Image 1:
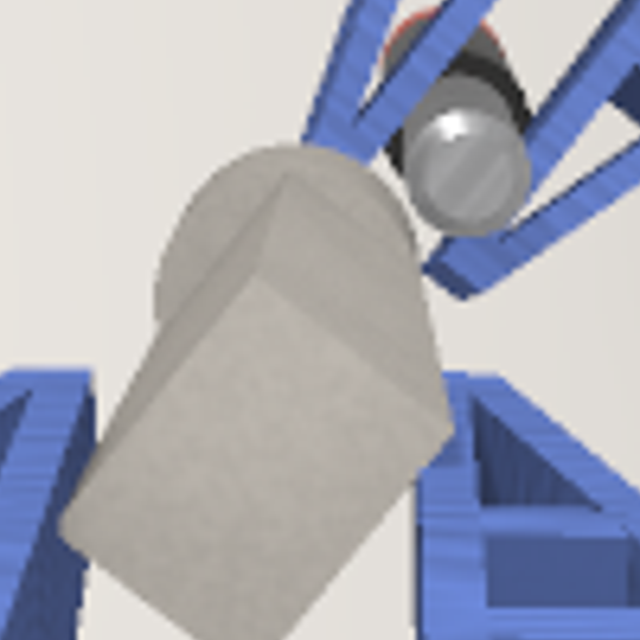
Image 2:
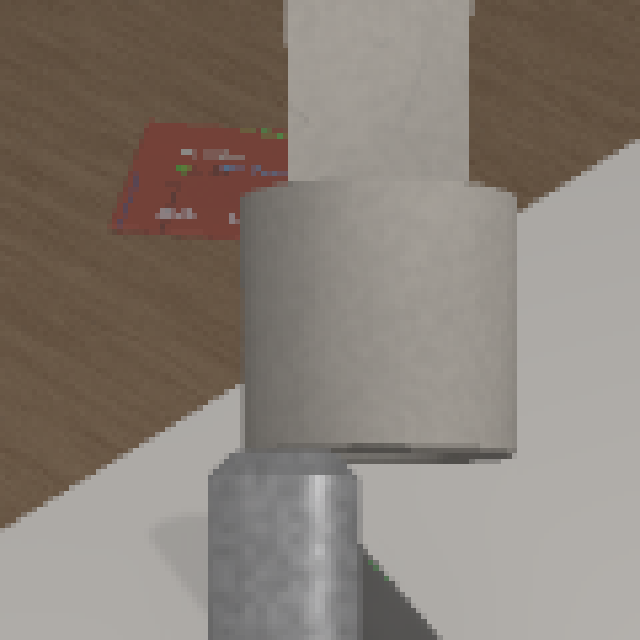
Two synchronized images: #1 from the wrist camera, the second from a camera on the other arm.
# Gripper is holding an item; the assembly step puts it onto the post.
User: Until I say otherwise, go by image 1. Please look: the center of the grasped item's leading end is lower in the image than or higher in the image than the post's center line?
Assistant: lower

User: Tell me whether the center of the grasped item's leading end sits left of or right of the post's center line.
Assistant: left

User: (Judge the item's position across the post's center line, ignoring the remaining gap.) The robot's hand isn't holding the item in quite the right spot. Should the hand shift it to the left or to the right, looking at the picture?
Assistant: It should shift it to the right.
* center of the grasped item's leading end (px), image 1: (295, 267)
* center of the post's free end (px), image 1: (468, 177)
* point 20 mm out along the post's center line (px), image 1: (477, 214)
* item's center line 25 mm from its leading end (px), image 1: (283, 326)
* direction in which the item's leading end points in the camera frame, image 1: [-0.01, -0.19, 0.98]
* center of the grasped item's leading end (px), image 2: (379, 457)
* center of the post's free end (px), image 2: (283, 453)
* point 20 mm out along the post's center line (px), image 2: (282, 107)
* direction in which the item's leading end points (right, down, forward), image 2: [0.00, 0.99, 0.10]
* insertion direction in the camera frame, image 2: [0.00, 0.99, 0.10]
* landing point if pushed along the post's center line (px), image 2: (379, 465)
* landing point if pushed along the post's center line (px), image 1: (296, 266)

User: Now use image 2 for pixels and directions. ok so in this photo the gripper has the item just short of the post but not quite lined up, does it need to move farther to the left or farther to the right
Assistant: farther to the left
